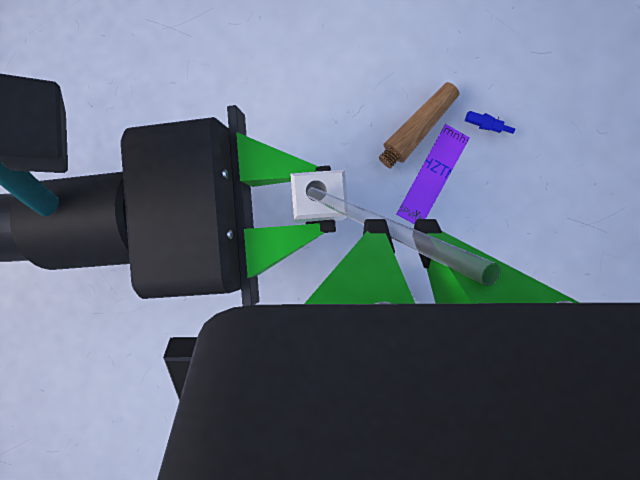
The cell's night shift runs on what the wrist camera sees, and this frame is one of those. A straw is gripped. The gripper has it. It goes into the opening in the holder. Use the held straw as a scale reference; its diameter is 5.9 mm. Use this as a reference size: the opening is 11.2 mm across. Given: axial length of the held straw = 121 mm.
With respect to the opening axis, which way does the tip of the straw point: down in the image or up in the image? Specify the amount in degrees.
Up, 17 degrees
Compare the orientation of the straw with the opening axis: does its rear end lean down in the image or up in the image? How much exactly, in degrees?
Down, 17 degrees
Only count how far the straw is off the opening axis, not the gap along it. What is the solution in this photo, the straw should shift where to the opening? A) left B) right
B
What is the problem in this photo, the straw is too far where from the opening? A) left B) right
A
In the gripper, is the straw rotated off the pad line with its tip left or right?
Left
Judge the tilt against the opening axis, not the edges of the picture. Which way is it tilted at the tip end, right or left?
left
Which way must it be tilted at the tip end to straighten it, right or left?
right
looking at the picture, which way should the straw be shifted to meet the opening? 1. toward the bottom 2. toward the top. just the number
2
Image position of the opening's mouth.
(316, 190)
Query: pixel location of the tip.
(312, 193)
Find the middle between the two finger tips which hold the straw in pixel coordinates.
(399, 227)
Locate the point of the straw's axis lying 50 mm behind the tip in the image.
(356, 213)
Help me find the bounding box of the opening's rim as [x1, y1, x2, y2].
[305, 180, 326, 201]
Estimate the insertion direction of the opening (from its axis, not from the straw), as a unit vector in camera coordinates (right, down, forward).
[-0.04, 0.00, 1.00]
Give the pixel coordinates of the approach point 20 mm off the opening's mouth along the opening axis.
(317, 184)
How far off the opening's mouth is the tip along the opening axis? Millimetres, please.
Can't tell exactly from nearly end-on: roughly 3 to 25 mm. A look from the side would settle it.
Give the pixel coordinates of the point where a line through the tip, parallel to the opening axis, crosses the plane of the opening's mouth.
(312, 194)
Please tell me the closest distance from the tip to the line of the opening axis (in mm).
3.0 mm
